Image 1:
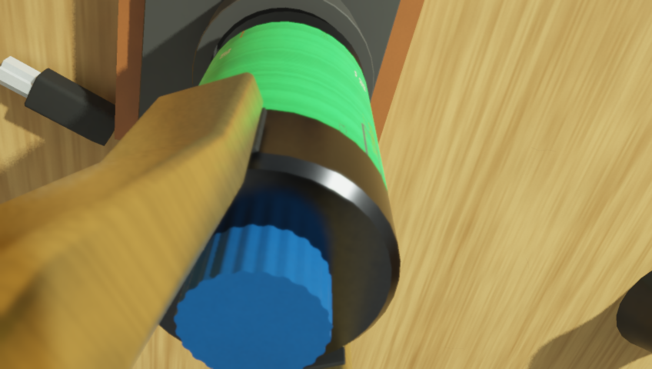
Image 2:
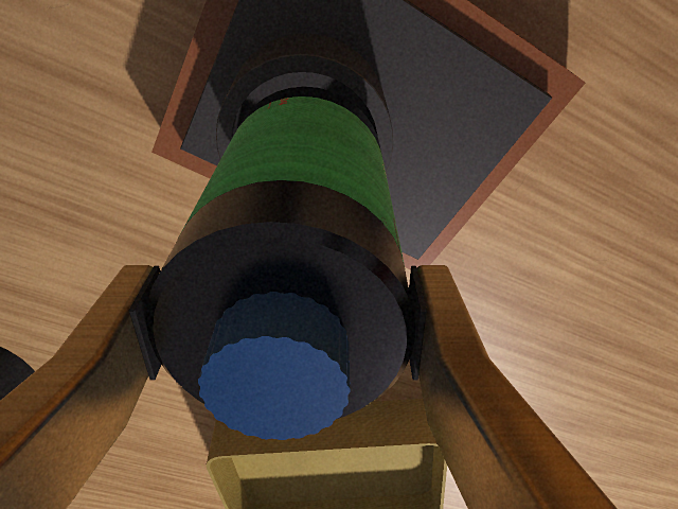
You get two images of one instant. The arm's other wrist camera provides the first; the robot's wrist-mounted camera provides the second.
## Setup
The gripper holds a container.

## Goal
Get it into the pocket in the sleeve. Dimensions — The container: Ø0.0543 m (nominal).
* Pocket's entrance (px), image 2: [305, 146]
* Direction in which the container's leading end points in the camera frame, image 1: [0.00, -0.54, 0.84]

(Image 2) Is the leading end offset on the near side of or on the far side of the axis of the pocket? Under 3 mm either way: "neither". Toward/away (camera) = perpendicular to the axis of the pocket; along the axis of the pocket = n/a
neither

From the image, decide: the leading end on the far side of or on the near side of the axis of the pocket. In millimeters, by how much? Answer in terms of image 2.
1.7 mm to the far side
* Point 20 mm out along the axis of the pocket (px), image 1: [284, 105]

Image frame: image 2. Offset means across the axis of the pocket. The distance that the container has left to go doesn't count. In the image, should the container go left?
Yes
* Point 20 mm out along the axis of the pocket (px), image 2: [303, 171]

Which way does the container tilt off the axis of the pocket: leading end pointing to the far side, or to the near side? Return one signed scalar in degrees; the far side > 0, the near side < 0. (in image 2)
4

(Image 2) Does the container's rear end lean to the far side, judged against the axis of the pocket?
No
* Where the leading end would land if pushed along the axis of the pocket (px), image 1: [288, 81]

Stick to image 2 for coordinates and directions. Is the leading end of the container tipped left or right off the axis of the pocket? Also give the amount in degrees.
1° right

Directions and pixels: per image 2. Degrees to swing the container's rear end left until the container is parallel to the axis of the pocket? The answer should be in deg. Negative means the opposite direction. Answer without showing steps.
-1
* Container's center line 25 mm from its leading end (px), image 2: [303, 190]
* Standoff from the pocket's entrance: 8.1 mm
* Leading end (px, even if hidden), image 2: [307, 160]
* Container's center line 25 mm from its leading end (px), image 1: [283, 119]
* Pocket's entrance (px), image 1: [284, 85]
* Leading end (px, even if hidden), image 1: [288, 88]
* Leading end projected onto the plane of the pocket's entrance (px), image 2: [308, 151]

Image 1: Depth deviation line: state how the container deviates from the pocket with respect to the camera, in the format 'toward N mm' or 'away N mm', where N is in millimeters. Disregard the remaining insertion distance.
toward 1.6 mm

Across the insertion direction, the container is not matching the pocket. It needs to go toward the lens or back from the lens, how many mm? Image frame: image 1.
Back from the lens, 1.6 mm.

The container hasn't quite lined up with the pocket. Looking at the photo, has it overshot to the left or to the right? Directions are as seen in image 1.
It has overshot to the right.

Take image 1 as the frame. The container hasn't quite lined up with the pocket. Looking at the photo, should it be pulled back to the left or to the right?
It should be pulled back to the left.
